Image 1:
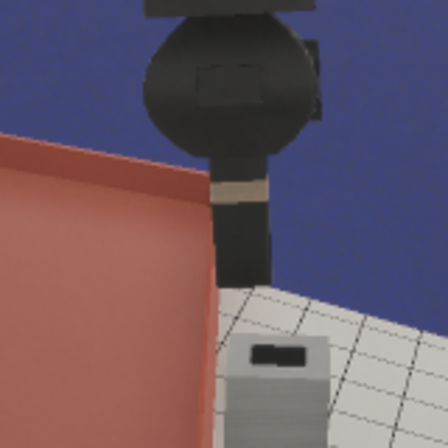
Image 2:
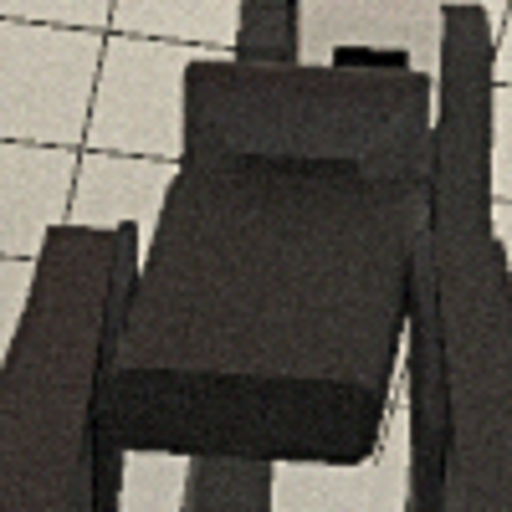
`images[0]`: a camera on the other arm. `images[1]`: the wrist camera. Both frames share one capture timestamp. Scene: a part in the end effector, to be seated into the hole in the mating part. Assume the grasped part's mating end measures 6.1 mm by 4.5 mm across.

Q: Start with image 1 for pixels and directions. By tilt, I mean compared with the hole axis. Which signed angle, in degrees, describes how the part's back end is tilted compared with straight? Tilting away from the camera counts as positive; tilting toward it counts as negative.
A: +13°
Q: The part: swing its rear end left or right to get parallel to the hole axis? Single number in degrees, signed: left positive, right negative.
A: -4
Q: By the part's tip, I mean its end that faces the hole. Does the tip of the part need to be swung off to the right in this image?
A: No.
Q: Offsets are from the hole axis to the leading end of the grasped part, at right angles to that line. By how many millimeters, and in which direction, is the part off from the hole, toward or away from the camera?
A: 0.9 mm away from the camera
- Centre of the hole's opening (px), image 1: (278, 355)
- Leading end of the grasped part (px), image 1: (244, 283)
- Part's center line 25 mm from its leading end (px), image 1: (232, 51)
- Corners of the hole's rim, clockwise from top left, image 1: (250, 344), (307, 346), (307, 367), (249, 365)
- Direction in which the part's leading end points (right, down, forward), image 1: [0.05, 0.96, 0.26]
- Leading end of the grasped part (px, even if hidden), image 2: (323, 110)
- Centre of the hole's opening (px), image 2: (369, 73)
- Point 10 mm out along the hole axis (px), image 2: (372, 130)
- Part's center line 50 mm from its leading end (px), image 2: (268, 316)
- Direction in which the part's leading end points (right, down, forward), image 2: [0.07, -0.22, 0.97]
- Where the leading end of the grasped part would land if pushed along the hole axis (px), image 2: (322, 63)
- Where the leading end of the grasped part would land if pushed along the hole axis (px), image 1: (243, 351)
